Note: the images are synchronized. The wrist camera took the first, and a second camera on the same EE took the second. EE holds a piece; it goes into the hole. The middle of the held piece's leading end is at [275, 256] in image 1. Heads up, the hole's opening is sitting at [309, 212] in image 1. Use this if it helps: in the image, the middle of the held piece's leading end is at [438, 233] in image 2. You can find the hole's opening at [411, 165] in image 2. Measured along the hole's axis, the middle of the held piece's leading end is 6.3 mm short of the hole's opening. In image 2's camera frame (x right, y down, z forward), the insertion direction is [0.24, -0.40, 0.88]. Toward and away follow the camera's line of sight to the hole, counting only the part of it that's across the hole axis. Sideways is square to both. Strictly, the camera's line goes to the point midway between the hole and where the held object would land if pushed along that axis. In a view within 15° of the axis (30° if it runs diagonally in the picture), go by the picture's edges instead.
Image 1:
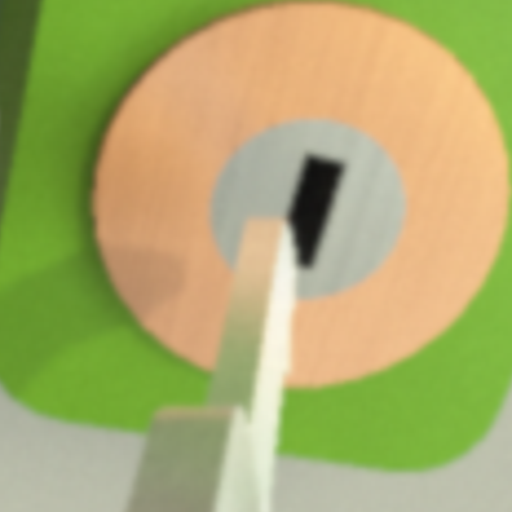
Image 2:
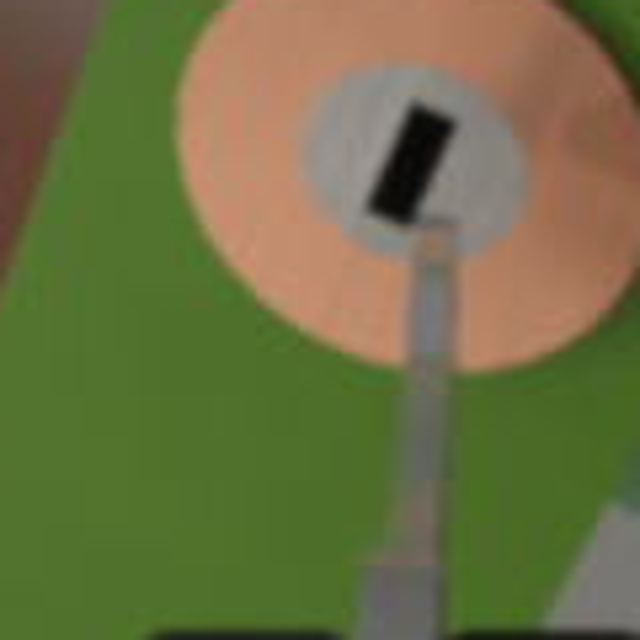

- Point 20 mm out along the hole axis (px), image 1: [359, 362]
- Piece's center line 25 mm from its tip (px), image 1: [240, 458]
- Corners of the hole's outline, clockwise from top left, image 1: [305, 151], [347, 162], [312, 270], [271, 261]
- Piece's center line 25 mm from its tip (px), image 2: [416, 549]
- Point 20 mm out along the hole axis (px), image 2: [316, 361]
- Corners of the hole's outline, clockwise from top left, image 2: [412, 99], [459, 121], [409, 231], [363, 209]
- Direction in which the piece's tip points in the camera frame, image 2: [0.05, -0.48, 0.87]
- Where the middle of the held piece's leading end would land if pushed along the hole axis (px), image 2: [463, 176]
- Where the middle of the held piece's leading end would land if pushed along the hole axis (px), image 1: [263, 214]

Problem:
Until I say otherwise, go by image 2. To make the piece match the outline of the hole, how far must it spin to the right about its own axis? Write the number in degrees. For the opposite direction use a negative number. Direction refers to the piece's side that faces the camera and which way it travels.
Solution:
21

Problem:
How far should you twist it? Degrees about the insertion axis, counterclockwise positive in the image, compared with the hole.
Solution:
-21

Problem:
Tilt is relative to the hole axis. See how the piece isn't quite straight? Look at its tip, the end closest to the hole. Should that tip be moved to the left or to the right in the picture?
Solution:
Right

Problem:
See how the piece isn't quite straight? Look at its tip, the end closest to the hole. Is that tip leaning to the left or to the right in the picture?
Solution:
Left
